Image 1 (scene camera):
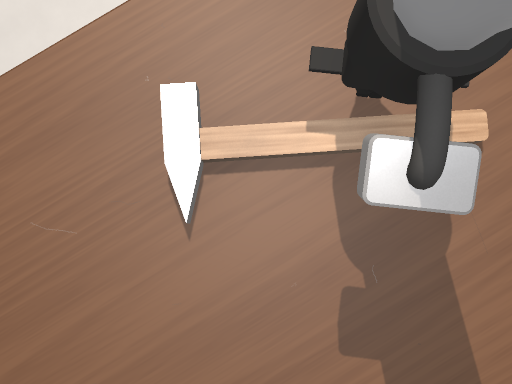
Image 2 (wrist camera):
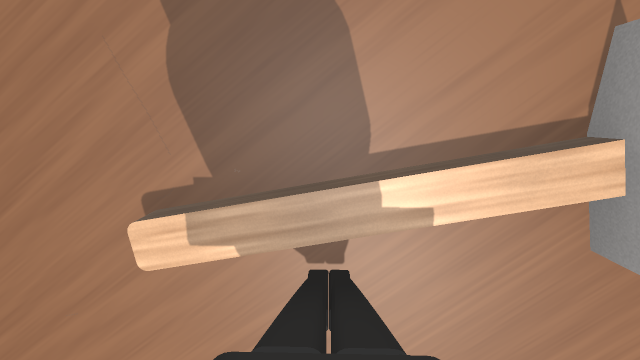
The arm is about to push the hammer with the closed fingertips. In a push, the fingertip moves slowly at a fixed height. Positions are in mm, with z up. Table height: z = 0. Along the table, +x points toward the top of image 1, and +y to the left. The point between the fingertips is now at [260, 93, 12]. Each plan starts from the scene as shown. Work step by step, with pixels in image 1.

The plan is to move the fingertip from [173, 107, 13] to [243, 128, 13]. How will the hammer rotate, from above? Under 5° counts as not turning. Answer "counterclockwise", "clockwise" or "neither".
Center of mass: [202, 140]
Path: [349, 217] to [318, 114]
Looking along the push, its line passes 81 mm right of the center of mass.
Pushing on the right turns it counterclockwise.
Answer: counterclockwise

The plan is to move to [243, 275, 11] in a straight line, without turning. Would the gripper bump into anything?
Path of the gripper's tip: [369, 91] to [105, 115]
Height above the table: 12 mm to 11 mm
After 107 mm, a finger hits the hammer at [196, 106].
Answer: Yes.

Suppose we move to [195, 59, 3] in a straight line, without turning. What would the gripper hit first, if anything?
Path of the gripper's tip: [369, 91] to [415, 185]
Height above the table: 12 mm to 3 mm
After 13 mm, a finger hits the hammer at [392, 115].
Answer: The hammer

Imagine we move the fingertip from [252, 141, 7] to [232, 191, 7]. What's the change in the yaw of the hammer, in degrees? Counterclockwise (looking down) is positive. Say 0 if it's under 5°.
Center of mass: [202, 140]
Path: [298, 104] to [227, 132]
The line of the push goes through the center of mass.
The fingertip meets that side 72° from head-on, so it slides along it, and the force ends up left of the center of mass.
That turns it clockwise.
Answer: -11

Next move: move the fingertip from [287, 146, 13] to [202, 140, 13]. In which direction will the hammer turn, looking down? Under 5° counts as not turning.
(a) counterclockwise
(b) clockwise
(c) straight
Center of mass: [202, 140]
Path: [292, 52] to [301, 174]
Looking along the push, its line passes 66 mm left of the center of mass.
Pushing on the left turns it clockwise.
Answer: b

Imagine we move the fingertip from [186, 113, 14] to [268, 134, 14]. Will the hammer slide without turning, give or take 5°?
Center of mass: [202, 140]
Path: [341, 197] to [309, 78]
Looking along the push, its line passes 82 mm right of the center of mass.
Pushing on the right turns it counterclockwise.
Answer: No.

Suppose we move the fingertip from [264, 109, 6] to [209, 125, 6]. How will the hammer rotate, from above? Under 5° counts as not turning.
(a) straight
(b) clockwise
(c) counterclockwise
Center of mass: [202, 140]
Path: [344, 87] to [322, 164]
Looking along the push, its line passes 85 mm left of the center of mass.
Pushing on the left turns it clockwise.
Answer: b

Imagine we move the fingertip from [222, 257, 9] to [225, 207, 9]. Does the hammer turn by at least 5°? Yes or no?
Center of mass: [202, 140]
Path: [131, 146] to [204, 141]
The line of the push goes through the center of mass.
That leaves almost no lever to turn it.
Answer: No
